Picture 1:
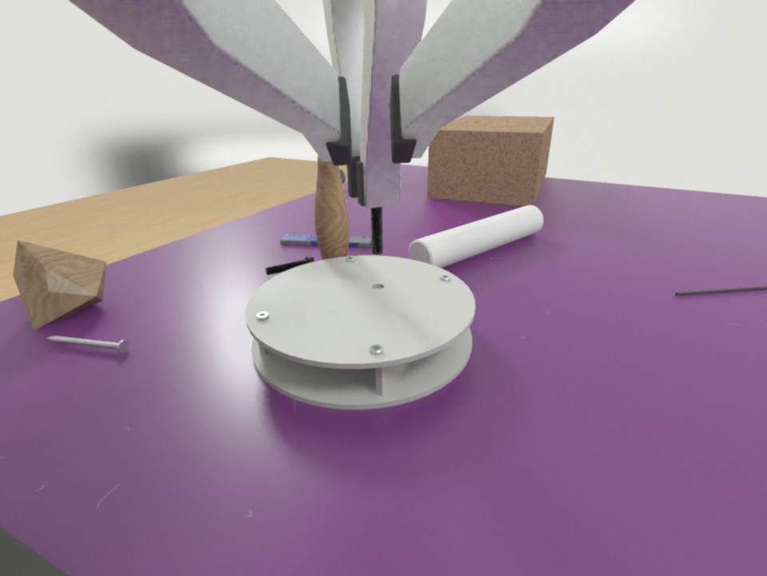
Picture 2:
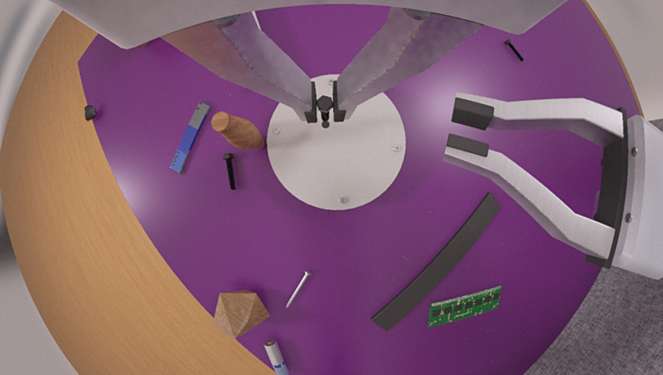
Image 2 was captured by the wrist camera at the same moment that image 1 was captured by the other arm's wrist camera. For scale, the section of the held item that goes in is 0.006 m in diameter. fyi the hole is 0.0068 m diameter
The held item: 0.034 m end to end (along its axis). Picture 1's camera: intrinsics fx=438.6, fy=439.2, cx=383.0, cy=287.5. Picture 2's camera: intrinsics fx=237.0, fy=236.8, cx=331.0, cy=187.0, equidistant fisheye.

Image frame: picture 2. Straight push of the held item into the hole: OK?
Yes. It's lined up and straight, so guide it straight in.
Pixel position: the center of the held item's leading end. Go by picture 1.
(377,253)
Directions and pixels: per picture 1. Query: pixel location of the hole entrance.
(377,286)
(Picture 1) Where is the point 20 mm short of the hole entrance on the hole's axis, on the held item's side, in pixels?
(377,251)
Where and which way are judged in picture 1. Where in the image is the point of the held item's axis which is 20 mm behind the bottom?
(376,215)
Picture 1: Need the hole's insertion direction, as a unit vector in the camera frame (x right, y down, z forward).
[0.02, 0.90, 0.44]
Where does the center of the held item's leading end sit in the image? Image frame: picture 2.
(325,117)
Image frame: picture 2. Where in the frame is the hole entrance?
(325,124)
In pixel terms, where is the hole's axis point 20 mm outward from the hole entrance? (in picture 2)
(325,117)
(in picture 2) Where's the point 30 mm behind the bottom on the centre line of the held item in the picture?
(324,104)
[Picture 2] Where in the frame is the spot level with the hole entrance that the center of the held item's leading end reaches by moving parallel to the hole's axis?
(325,124)
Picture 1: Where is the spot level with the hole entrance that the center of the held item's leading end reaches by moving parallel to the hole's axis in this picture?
(378,286)
